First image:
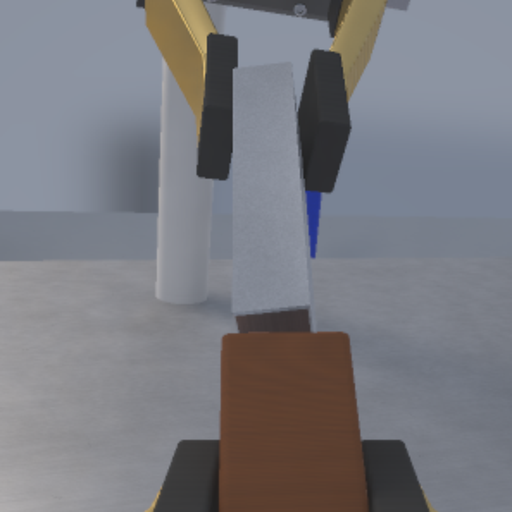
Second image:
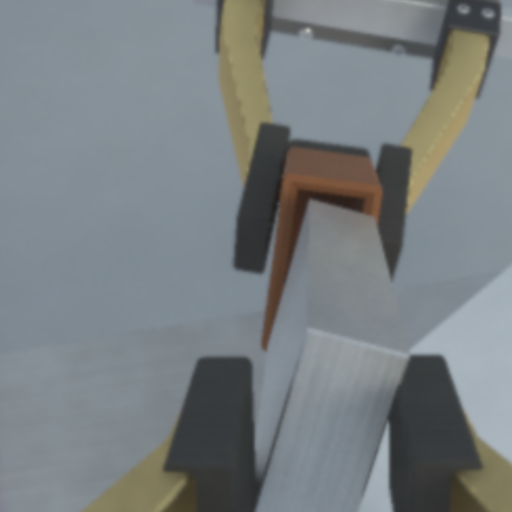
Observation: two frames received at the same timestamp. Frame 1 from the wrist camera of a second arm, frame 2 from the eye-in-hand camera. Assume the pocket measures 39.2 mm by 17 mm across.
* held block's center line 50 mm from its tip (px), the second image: x=321, y=359
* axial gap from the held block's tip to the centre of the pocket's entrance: 9.2 mm
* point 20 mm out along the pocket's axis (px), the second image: x=320, y=295
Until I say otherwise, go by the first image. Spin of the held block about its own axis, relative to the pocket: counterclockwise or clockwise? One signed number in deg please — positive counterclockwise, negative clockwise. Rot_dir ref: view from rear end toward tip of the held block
-7.6
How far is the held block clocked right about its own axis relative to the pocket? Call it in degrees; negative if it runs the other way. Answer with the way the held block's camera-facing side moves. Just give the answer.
-7.6
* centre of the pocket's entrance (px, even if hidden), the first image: x=283, y=401
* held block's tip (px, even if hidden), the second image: x=320, y=282
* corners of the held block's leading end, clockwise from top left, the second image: x=311, y=201, x=371, y=217, x=328, y=359, x=270, y=343
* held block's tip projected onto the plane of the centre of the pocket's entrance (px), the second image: x=319, y=271
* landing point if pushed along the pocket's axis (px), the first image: x=283, y=401
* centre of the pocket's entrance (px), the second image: x=320, y=271
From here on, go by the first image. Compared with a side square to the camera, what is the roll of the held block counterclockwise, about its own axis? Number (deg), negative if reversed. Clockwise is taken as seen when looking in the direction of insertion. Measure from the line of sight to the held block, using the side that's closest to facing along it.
-4.8
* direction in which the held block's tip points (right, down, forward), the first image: [0.04, 0.80, -0.60]
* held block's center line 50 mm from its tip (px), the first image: x=274, y=214
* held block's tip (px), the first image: x=281, y=367
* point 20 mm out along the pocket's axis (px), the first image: x=279, y=330
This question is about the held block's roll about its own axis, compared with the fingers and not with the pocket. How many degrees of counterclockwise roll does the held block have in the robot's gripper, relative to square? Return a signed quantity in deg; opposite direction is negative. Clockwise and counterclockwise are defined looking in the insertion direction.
-16.6
